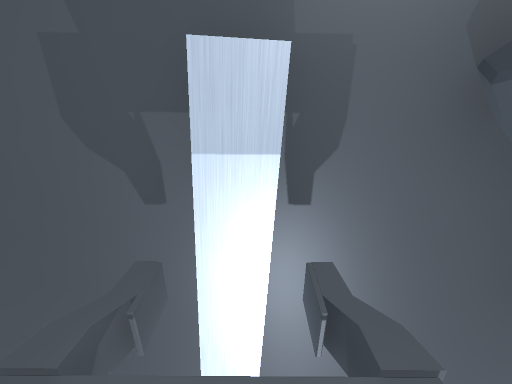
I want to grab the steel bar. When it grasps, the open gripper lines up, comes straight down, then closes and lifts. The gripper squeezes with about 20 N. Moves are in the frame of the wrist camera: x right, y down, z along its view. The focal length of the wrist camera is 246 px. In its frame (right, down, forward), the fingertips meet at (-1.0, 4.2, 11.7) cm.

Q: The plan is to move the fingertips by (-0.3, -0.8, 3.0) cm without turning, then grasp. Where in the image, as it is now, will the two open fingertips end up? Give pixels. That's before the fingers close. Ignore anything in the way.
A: (178, 248) and (289, 249)

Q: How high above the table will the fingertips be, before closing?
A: 0.7 cm

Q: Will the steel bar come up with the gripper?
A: Yes.

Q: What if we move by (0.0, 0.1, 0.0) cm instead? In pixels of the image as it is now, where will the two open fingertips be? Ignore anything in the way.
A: (165, 281) and (304, 282)

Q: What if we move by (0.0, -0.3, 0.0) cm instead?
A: (165, 273) and (304, 274)

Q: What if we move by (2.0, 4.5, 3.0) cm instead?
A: (217, 338) and (328, 339)
